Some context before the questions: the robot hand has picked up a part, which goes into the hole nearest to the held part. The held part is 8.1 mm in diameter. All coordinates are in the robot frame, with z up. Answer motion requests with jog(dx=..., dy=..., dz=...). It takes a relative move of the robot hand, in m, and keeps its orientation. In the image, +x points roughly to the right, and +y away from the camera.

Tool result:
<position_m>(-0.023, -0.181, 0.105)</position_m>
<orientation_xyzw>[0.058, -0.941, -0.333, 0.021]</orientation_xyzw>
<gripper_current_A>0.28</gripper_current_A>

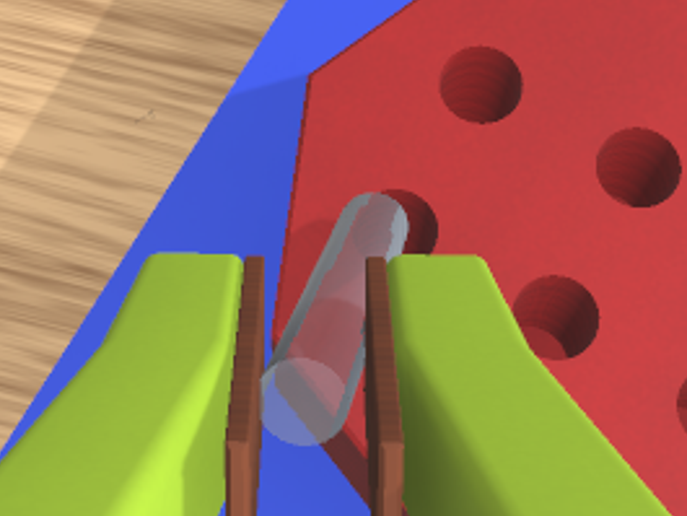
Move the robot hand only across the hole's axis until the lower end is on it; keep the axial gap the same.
jog(dx=0.003, dy=0.000, dz=0.000)
